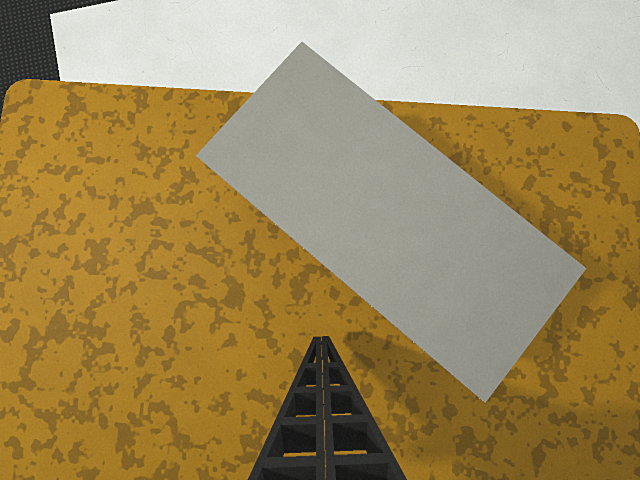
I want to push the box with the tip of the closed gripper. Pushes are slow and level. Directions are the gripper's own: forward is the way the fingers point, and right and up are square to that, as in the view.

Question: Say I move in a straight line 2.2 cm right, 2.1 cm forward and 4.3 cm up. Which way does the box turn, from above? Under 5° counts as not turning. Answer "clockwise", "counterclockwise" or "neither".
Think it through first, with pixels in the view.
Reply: The push goes from (321, 341) to (358, 250).
In the view, it goes mostly up.
The center of mass is at (370, 223). Projected to the push's height, it's at (365, 227).
The push's line passes through the center of mass.
Pushing up, through the center of mass, slides it with almost no turn.
Answer: neither

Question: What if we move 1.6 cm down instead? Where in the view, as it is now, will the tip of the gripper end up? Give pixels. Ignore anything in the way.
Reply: (322, 364)
